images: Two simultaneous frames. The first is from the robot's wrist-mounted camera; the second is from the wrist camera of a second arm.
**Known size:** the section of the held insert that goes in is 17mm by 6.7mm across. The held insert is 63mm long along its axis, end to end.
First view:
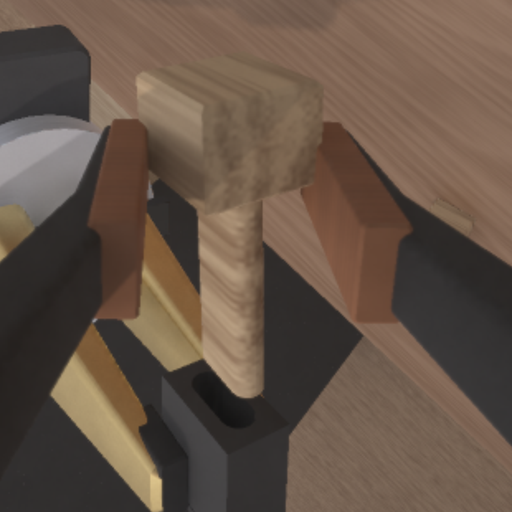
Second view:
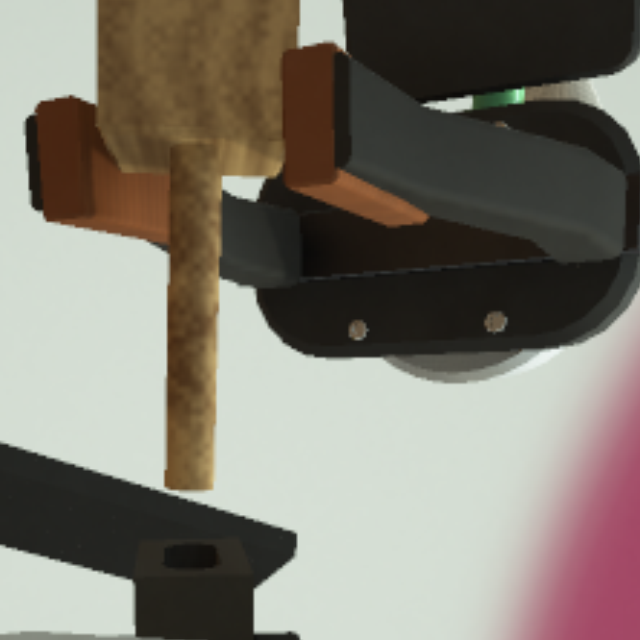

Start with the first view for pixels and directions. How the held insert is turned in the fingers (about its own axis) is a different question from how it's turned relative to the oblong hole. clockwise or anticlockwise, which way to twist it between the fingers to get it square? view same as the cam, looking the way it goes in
clockwise
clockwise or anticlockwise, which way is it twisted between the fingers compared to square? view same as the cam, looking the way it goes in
anticlockwise
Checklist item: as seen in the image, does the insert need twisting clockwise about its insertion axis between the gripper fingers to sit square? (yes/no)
Yes
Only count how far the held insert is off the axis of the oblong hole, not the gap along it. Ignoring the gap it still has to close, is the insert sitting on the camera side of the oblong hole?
Yes
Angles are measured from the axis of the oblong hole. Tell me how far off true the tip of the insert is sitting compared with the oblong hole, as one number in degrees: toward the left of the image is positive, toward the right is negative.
-2°
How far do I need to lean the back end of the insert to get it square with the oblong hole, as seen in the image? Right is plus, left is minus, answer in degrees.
2°
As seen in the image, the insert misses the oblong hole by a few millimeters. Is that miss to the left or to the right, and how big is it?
To the right, 2 mm
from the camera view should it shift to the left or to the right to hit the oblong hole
to the left
